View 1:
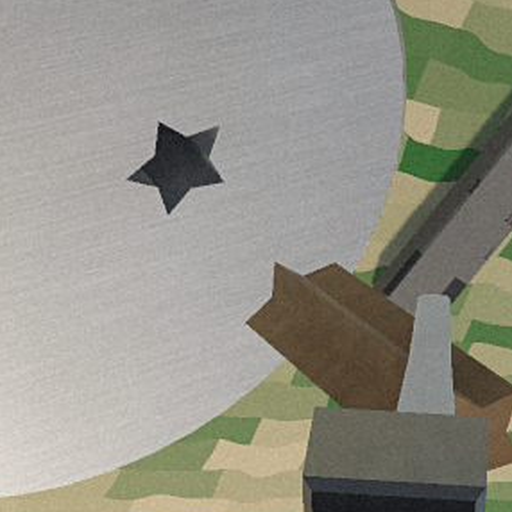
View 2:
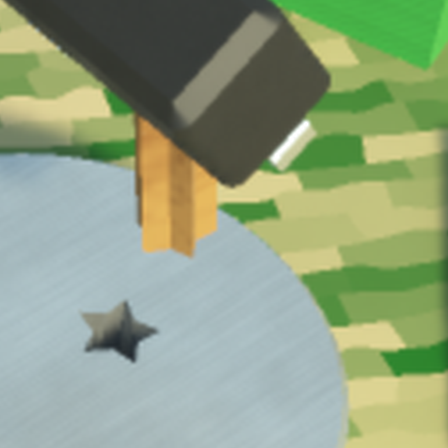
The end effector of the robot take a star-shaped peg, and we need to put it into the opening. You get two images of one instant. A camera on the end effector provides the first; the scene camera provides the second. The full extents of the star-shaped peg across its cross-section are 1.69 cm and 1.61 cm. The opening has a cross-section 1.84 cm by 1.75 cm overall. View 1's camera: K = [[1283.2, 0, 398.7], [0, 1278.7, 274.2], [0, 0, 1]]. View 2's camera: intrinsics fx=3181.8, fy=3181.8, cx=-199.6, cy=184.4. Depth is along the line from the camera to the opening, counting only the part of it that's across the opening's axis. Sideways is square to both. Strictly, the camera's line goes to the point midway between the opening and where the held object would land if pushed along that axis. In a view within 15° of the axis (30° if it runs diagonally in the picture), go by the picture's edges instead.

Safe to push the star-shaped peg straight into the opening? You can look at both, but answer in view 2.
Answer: Not yet. Swing the star-shaped peg's tail end 9.0° right and 7.1° toward the camera, pivoting on its tip. Move the star-shaped peg 8.2 mm left and 2.2 mm away from the camera. Then push it straight in.
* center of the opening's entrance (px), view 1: [180, 165]
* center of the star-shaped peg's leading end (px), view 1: [297, 305]
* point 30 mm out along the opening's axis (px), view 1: [258, 252]
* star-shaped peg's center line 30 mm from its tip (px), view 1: [396, 383]
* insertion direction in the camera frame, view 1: [-0.52, -0.50, 0.69]
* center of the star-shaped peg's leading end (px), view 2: [174, 234]
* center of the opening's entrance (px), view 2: [116, 331]
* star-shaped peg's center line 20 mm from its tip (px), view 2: [173, 157]
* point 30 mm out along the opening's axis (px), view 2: [133, 237]
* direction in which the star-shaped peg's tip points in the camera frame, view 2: [0.08, 0.79, 0.61]
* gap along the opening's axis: 35.6 mm
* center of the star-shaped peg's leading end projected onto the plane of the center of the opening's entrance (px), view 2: [153, 345]
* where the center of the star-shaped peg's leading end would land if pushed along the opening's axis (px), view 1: [202, 198]
